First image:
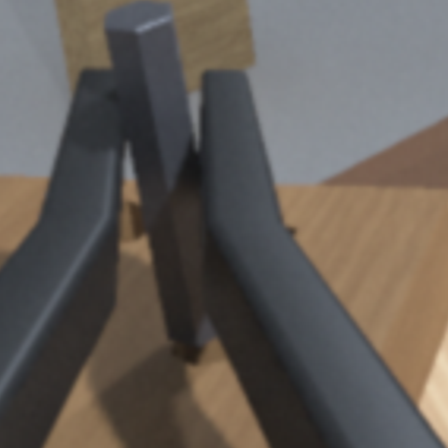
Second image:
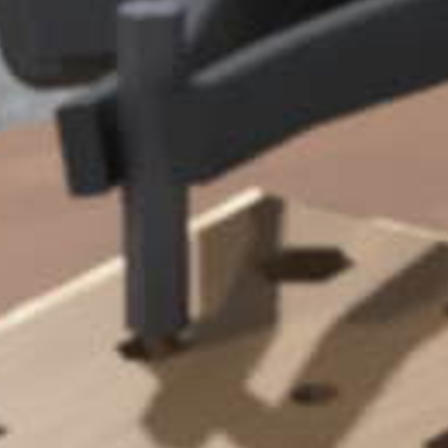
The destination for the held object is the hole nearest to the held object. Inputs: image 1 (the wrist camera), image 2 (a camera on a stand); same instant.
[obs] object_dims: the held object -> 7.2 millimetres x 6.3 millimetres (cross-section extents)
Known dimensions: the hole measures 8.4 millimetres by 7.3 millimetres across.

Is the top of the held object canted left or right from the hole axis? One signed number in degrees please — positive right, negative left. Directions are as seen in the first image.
-2

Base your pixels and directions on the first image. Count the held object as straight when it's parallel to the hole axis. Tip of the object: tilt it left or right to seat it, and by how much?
Left by 2°

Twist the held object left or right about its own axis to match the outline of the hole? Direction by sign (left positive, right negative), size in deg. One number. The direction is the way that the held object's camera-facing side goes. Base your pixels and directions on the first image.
21

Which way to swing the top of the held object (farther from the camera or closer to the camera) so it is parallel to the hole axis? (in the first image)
Farther

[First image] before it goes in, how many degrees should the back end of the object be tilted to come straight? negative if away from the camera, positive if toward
-6°
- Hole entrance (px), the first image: (209, 343)
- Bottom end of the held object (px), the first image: (198, 326)
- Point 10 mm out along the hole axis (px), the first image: (196, 256)
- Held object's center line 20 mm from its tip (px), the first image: (165, 157)
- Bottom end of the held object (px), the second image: (158, 328)
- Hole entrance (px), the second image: (152, 346)
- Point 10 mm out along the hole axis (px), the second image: (144, 261)
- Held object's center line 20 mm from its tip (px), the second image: (154, 148)
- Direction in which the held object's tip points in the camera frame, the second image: [0.06, 0.93, 0.37]
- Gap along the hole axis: 2 mm
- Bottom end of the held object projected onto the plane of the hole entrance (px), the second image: (160, 346)
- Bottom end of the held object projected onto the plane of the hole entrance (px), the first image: (200, 344)

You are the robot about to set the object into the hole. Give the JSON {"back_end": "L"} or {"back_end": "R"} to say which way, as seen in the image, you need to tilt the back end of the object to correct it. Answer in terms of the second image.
{"back_end": "L"}

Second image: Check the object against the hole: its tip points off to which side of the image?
Left
